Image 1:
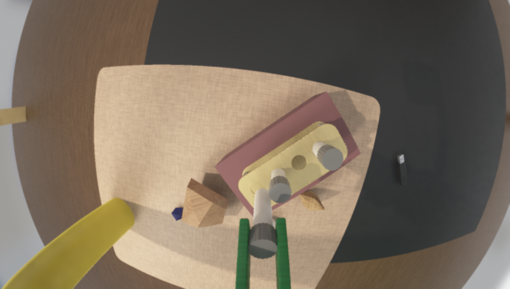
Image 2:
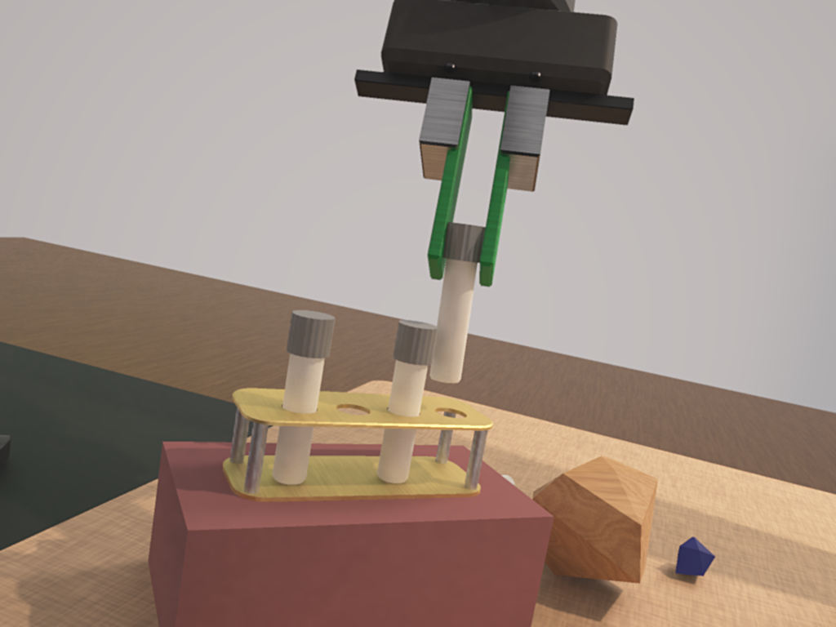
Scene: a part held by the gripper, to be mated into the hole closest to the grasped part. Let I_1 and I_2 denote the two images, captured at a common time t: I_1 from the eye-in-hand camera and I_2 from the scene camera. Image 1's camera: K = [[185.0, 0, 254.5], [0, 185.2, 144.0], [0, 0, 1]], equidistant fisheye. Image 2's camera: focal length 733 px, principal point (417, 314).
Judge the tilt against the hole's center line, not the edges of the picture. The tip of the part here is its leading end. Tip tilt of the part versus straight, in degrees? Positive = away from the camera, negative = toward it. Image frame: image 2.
-2.8°
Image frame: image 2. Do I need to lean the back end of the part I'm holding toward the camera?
Yes.
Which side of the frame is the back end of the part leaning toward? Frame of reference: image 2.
Left
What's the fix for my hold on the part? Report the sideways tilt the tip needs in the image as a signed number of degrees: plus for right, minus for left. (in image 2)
-2.1°
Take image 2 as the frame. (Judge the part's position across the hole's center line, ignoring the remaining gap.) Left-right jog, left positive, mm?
-4.5 mm
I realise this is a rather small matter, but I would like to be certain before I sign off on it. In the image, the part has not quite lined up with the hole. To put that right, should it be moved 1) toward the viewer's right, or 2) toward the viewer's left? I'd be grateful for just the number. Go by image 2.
1
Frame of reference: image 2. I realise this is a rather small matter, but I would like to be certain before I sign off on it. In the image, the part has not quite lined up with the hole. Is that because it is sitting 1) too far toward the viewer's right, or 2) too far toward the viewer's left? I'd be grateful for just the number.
2
